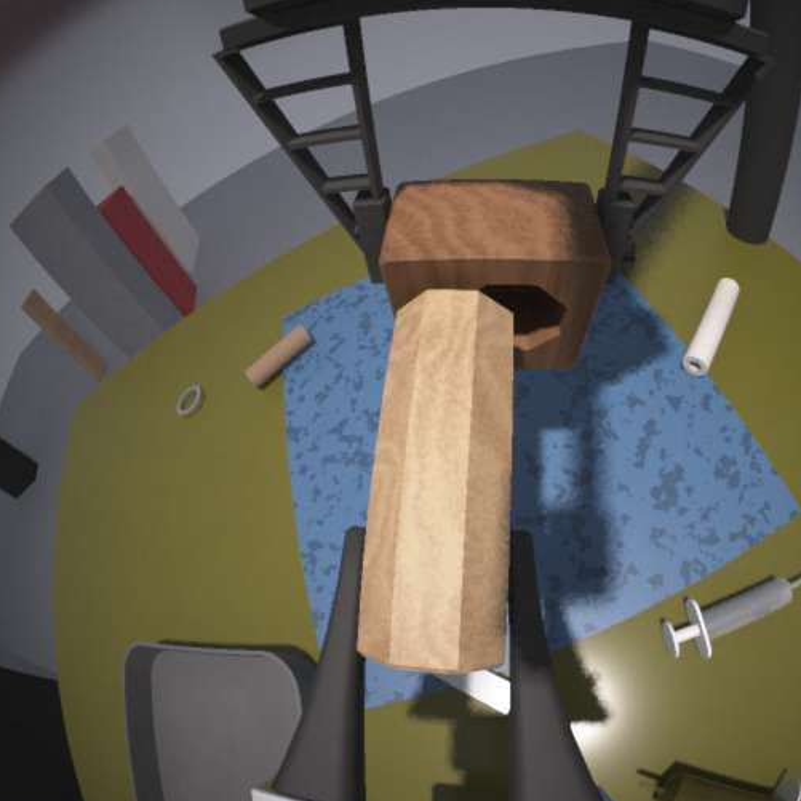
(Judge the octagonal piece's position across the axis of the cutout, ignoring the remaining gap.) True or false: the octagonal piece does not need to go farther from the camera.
False
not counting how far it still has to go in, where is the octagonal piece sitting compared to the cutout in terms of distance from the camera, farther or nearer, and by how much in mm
nearer, 2.3 mm
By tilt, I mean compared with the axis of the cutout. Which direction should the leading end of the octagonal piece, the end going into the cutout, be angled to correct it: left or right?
left
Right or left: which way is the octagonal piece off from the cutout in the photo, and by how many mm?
Left, 15.4 mm
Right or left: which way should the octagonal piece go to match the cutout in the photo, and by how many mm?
Right, 15.4 mm
